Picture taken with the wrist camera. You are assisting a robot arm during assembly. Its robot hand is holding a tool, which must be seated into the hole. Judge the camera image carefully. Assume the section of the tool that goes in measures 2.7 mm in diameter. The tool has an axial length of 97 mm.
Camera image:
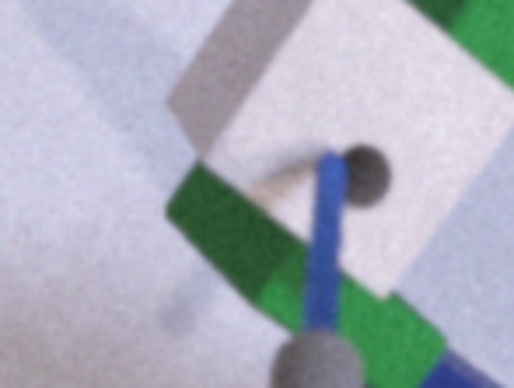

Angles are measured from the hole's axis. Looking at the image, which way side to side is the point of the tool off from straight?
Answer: Right

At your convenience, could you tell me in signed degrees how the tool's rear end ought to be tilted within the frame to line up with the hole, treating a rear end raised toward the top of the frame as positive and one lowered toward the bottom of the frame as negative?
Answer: +16°

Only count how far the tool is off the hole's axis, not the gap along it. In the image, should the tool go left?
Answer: No

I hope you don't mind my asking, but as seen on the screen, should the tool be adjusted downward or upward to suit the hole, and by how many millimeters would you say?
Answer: Downward, 2.4 mm

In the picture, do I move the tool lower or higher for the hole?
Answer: Move it lower in the picture.

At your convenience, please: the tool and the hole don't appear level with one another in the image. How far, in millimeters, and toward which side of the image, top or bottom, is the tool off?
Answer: Toward the top, 2.4 mm
